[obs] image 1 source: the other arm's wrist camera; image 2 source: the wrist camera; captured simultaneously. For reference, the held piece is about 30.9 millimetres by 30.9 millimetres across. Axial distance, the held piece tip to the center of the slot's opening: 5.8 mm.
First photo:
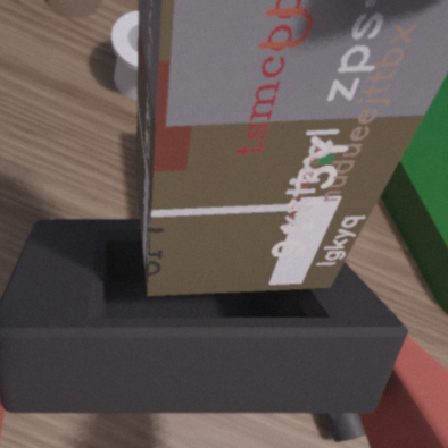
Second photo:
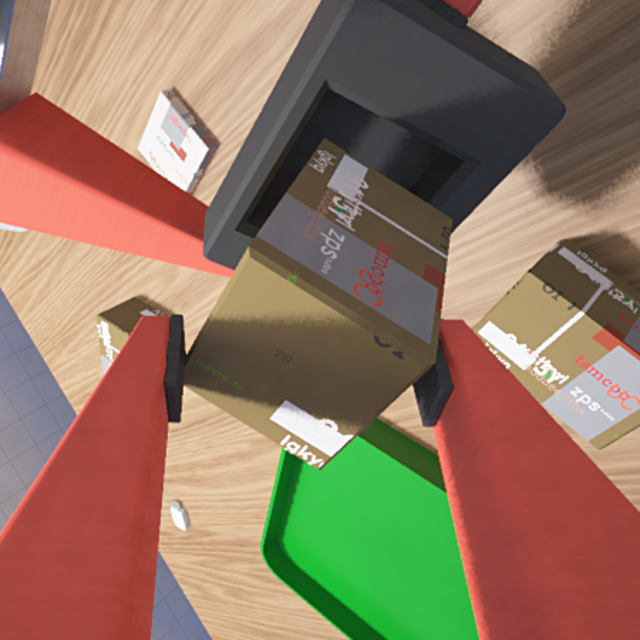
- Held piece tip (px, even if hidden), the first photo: (222,232)
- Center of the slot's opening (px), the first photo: (192,265)
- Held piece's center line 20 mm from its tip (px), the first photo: (244,134)
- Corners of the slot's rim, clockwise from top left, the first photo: (106,232), (260,231), (313,310), (100,311)
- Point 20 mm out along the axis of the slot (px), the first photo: (203,156)
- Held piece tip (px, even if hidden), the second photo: (347,235)
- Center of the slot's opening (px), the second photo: (350,198)
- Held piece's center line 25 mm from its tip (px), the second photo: (323,290)
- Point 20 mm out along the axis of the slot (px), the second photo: (362,254)
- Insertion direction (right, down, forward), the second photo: [0.03, -0.76, 0.65]
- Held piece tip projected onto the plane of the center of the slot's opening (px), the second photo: (344,220)
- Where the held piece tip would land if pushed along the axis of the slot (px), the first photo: (218,260)
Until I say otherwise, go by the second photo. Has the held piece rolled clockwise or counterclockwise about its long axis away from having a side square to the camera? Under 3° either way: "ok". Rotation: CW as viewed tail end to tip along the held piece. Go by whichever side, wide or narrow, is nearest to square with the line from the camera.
Clockwise
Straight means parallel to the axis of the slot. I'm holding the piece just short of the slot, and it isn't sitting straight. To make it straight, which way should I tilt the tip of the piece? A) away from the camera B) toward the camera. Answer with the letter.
B
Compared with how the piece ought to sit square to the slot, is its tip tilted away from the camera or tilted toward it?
Away from the camera
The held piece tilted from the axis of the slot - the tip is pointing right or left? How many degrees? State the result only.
14° right
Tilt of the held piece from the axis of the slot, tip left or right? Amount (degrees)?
14° right
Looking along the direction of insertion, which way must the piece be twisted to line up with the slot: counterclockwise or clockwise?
clockwise
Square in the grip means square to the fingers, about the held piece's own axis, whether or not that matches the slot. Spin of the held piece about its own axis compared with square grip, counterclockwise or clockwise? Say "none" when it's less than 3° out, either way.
Clockwise
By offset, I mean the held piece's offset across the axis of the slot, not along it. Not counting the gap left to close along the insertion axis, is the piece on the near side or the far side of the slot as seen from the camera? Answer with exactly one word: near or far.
far
